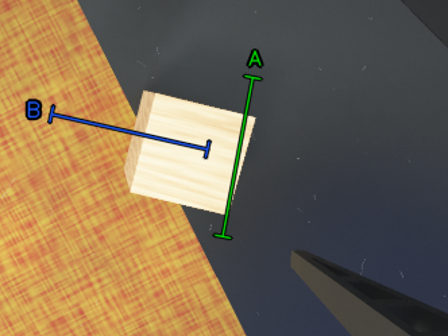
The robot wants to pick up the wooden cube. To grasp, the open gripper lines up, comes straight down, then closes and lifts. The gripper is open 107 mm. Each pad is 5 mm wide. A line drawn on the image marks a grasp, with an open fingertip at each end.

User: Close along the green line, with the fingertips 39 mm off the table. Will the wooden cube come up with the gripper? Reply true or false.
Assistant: false
